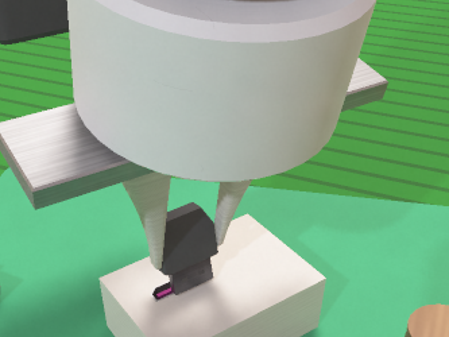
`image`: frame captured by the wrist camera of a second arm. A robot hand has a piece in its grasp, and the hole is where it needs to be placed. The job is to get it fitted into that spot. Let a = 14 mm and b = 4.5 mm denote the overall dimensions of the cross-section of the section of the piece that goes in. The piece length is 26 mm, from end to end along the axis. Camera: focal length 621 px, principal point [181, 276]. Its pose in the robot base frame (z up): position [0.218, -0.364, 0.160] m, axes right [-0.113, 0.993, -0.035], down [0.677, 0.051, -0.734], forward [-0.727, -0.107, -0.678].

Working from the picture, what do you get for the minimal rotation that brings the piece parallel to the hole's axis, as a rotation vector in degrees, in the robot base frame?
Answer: [-9, 9, 0]
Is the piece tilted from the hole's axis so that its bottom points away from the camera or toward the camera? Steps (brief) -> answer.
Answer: If it were straight, the piece would be seen about 47° from end-on
It's seen about 57° from end-on
Its rear end leans 57 - 47 = 10° away from the camera, so its bottom points toward the camera
Final answer: toward
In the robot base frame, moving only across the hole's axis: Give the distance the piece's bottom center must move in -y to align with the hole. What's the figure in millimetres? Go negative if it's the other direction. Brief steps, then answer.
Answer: Move right ≈ -6.1 mm, along [-0.14, 0.99, 0.00]
Move away from the camera ≈ 0.1 mm, along [-0.99, -0.14, 0.00]
y: -6.1 × 0.99 + 0.1 × -0.14 = -6.1 mm
Final answer: 6.1
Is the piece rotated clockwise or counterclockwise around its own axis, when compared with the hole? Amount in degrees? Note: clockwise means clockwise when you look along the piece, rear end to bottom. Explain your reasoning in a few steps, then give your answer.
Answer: Across its bottom, its midline runs from [172, 293] to [210, 275]
Matched to the hole, that would run from [173, 293] to [209, 275]
So it's rolled about 2° clockwise
Final answer: clockwise, 2°
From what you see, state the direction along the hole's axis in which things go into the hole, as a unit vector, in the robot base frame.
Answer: [0.00, 0.00, -1.00]
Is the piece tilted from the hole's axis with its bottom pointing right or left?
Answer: right
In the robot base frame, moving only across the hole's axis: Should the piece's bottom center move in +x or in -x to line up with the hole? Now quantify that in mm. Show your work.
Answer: Move right ≈ -6.1 mm, along [-0.14, 0.99, 0.00]
Move away from the camera ≈ 0.1 mm, along [-0.99, -0.14, 0.00]
x: -6.1 × -0.14 + 0.1 × -0.99 = 0.8 mm
Final answer: +x, 0.8 mm
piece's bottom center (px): [191, 284]
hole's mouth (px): [172, 286]
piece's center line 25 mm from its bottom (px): [178, 215]
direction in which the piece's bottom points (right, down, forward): [0.17, 0.83, 0.54]
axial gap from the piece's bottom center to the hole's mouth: 0.7 mm
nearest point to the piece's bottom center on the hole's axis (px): [172, 285]
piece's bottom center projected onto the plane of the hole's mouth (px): [191, 286]
